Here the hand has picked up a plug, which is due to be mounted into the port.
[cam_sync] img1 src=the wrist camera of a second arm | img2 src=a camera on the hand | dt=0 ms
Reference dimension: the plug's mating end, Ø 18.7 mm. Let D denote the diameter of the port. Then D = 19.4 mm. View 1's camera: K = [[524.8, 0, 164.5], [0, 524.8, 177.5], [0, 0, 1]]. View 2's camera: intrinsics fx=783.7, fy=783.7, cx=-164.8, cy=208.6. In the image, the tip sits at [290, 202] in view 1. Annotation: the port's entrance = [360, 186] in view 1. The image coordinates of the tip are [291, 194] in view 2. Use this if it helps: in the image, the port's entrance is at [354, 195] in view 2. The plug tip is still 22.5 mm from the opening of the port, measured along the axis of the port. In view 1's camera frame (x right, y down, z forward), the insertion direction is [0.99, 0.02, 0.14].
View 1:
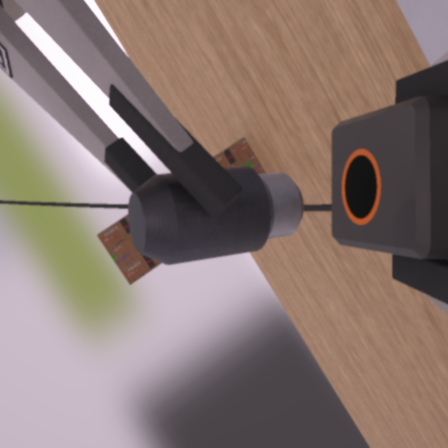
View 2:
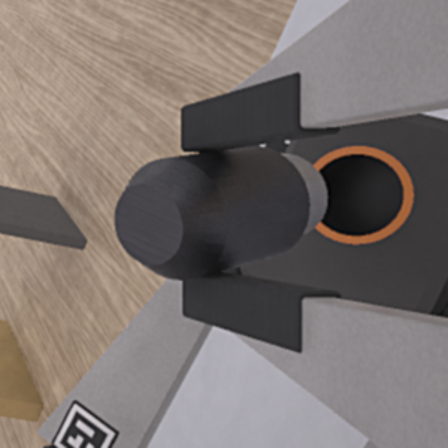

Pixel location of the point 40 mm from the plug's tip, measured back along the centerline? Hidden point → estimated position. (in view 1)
[161, 219]
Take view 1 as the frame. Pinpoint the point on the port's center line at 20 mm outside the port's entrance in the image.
[296, 185]
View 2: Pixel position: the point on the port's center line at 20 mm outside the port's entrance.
[322, 194]
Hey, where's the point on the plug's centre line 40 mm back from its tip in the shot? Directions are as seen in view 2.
[171, 219]
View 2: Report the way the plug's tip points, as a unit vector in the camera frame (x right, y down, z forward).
[0.87, -0.13, 0.48]
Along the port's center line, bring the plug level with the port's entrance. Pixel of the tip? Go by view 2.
[328, 194]
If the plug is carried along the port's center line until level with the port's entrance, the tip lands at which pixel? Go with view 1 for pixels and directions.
[363, 203]
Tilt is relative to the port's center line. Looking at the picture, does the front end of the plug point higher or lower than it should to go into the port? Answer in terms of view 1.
higher
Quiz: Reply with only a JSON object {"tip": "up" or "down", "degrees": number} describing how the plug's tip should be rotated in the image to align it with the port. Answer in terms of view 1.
{"tip": "down", "degrees": 7}
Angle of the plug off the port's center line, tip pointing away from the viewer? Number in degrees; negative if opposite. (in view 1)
11
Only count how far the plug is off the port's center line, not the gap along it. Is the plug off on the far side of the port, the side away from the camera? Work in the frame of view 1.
No
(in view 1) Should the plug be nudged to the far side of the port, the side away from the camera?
Yes
